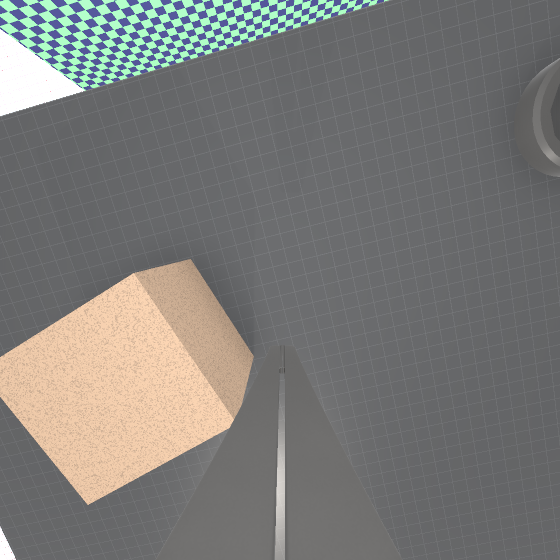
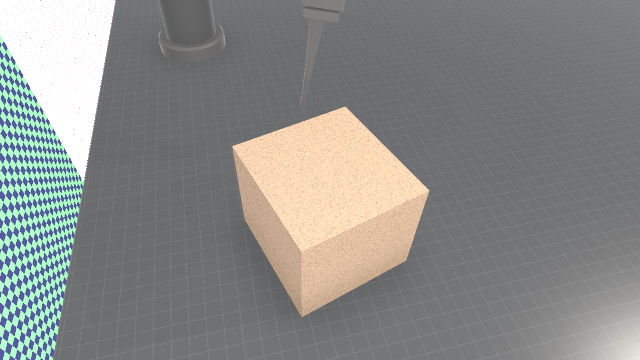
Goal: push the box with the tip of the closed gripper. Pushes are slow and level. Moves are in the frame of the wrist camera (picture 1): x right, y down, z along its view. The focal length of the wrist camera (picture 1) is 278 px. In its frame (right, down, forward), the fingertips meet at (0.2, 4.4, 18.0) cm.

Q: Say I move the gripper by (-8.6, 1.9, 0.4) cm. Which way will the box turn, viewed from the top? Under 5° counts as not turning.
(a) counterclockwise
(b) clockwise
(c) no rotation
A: c

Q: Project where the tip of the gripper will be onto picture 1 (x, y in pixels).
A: (153, 374)

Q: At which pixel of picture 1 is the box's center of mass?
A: (147, 361)

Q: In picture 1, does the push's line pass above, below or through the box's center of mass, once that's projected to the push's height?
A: Through it

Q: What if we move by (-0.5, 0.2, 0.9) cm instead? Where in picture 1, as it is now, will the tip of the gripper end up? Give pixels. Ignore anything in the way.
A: (275, 347)

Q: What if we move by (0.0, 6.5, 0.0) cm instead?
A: (282, 447)

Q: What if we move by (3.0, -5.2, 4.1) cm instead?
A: (320, 269)

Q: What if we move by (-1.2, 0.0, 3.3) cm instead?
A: (265, 337)

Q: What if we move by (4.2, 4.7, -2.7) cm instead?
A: (359, 444)

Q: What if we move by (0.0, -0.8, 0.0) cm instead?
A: (282, 335)

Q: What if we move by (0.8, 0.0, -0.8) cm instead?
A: (296, 351)

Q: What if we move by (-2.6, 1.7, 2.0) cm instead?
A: (245, 364)
